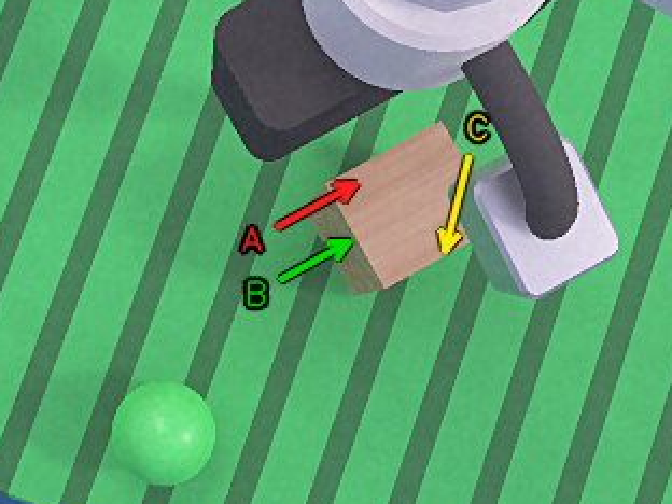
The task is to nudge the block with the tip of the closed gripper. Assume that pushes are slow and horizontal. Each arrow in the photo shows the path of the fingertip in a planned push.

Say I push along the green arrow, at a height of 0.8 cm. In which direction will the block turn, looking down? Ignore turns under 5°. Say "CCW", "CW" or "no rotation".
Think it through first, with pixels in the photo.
The push goes from (281, 278) to (348, 242).
In the photo, it goes mostly right.
The center of mass is at (393, 215). Projected to the push's height, it's at (380, 223).
The push's line passes through the center of mass.
Pushing right, through the center of mass, slides it with almost no turn.
Answer: no rotation
